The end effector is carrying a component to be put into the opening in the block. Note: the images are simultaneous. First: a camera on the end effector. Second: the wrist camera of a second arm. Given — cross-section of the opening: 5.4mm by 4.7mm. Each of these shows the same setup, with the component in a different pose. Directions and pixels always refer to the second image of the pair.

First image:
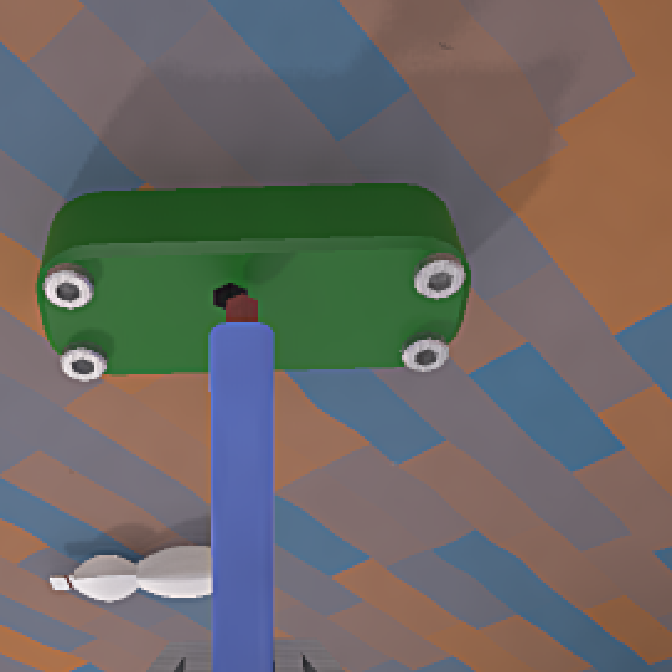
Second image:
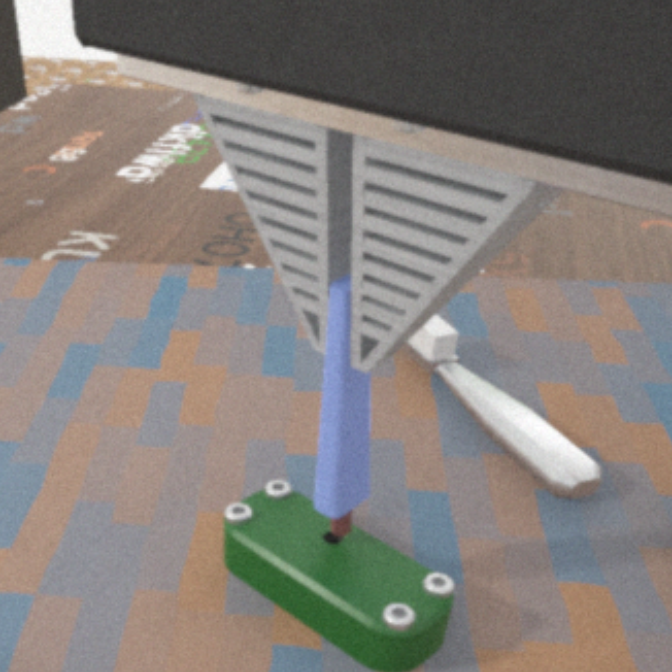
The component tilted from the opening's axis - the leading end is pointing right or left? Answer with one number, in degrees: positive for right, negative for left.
3.3
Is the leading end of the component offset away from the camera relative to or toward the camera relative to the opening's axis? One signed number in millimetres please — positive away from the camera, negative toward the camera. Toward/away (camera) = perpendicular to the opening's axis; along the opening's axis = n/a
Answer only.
-0.3
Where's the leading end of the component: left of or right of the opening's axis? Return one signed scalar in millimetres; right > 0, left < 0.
1.8
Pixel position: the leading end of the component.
[340, 530]

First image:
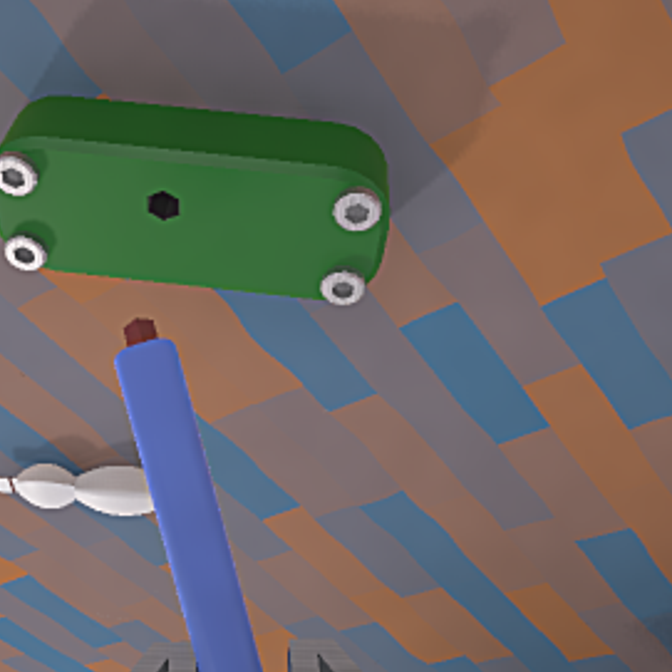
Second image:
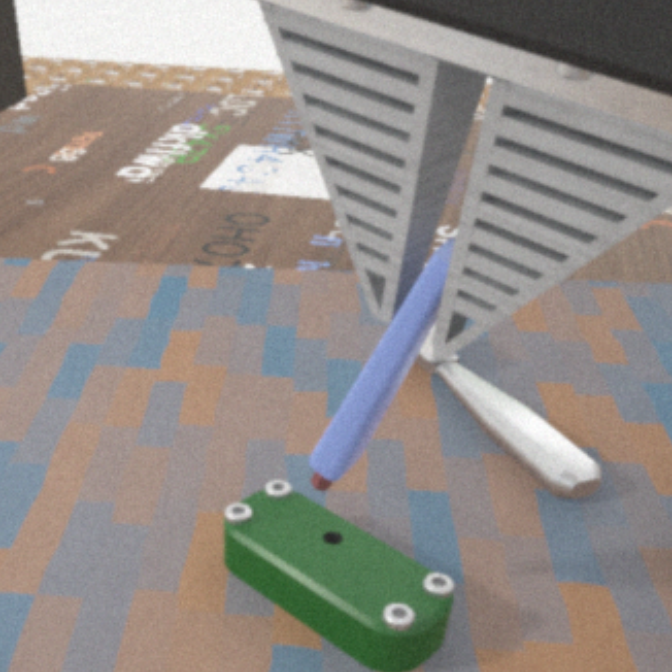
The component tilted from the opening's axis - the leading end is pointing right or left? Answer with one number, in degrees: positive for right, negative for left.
-17.2
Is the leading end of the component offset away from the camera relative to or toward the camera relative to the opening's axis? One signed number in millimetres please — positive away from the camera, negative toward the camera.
-5.5
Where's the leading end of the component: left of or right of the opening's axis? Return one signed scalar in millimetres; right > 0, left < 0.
-4.2
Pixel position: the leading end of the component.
[320, 483]
